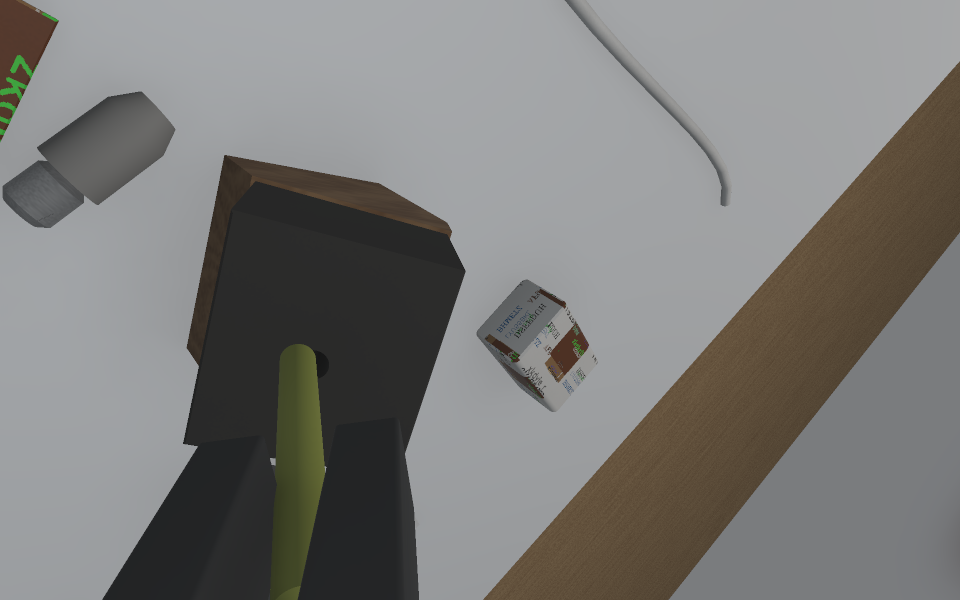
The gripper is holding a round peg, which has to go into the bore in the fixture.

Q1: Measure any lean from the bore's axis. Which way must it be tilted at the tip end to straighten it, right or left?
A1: right
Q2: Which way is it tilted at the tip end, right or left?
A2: left
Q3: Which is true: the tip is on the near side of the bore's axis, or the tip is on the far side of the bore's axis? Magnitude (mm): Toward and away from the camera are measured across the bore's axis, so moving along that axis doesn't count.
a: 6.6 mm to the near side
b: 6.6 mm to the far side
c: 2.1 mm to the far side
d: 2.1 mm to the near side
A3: a
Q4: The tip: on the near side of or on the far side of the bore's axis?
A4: near side
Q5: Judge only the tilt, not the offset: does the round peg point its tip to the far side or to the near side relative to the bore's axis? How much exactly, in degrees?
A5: 2.0° to the far side
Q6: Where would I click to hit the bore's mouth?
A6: (312,365)
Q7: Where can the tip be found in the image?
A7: (297,357)
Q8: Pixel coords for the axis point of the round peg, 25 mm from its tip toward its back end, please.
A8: (298,411)
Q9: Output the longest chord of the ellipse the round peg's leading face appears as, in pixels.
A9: 26
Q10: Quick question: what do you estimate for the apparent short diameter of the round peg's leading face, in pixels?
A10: 23
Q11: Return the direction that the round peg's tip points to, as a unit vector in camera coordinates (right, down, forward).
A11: [-0.28, -0.34, 0.90]
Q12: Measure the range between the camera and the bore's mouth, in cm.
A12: 16.4 cm
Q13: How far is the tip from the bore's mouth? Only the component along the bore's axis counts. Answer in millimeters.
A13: 10.3 mm
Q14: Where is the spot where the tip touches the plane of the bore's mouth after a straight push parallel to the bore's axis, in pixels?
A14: (301,339)
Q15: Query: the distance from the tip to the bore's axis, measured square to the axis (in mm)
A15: 7.6
